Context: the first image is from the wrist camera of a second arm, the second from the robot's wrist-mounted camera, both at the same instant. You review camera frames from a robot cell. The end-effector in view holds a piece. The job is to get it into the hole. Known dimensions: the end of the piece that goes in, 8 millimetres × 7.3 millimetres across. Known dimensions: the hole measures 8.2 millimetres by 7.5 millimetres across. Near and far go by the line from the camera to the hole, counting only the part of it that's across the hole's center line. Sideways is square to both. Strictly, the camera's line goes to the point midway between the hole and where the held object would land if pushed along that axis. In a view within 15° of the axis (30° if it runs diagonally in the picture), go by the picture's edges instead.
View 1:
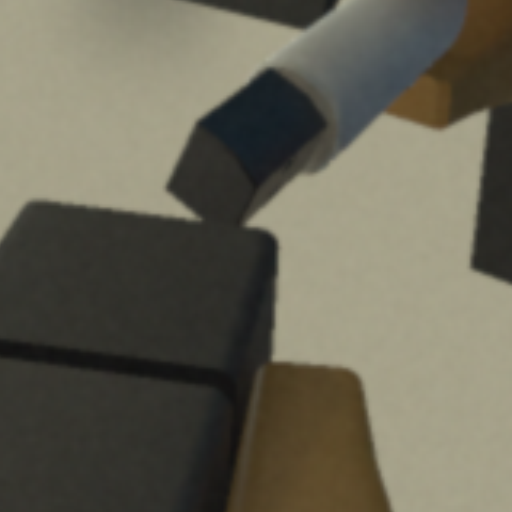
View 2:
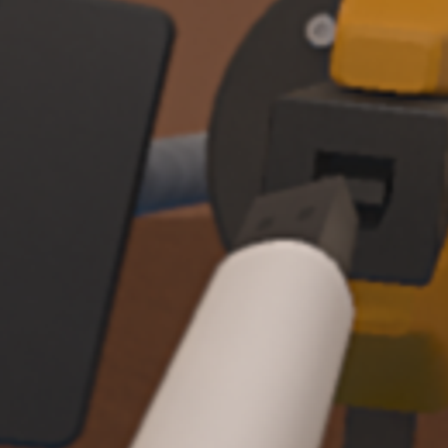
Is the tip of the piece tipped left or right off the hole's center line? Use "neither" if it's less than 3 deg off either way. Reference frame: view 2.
neither
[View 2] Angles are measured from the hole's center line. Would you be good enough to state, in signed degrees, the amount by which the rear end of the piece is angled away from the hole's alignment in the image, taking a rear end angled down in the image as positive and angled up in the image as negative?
+21°
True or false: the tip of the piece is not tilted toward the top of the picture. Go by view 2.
False
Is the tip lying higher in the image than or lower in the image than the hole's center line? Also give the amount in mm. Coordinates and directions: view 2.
0 mm
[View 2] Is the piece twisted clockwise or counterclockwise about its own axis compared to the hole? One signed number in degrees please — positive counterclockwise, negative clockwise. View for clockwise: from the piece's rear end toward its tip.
22
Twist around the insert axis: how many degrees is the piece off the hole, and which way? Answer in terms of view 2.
22°, counterclockwise
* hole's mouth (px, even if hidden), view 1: (148, 323)
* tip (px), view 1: (211, 184)
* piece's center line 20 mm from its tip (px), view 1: (329, 84)
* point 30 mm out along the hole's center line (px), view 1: (242, 104)
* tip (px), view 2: (313, 220)
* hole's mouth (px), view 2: (351, 191)
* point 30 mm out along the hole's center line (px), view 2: (296, 246)
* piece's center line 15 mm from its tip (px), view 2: (275, 321)
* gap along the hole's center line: 15 mm
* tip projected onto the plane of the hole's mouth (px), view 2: (338, 196)
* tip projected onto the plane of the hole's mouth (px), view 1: (157, 310)
